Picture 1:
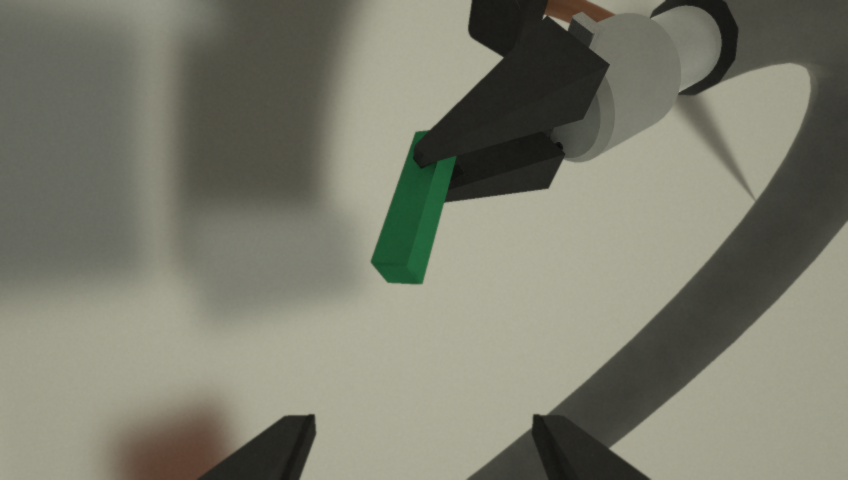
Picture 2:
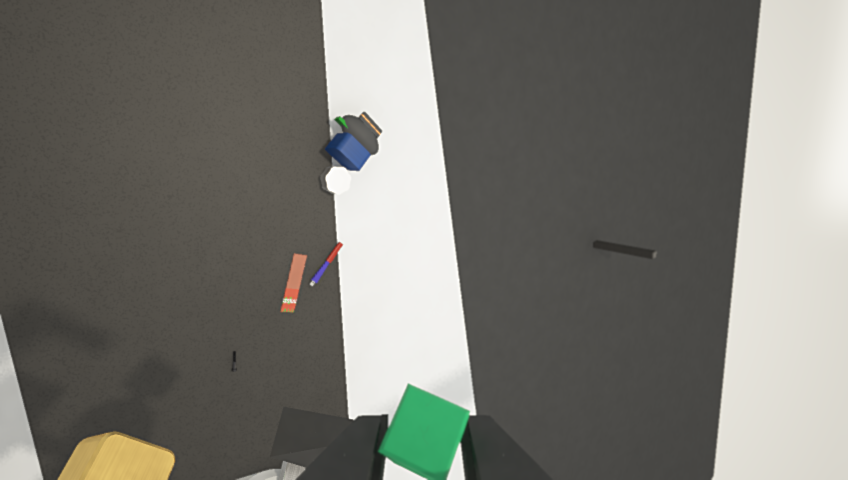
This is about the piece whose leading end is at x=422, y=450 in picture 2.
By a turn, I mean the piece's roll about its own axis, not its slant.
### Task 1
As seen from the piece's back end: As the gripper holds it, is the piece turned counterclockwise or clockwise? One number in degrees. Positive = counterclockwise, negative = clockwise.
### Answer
-23
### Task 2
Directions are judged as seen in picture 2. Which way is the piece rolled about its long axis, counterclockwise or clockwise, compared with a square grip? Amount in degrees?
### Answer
Clockwise, 23°
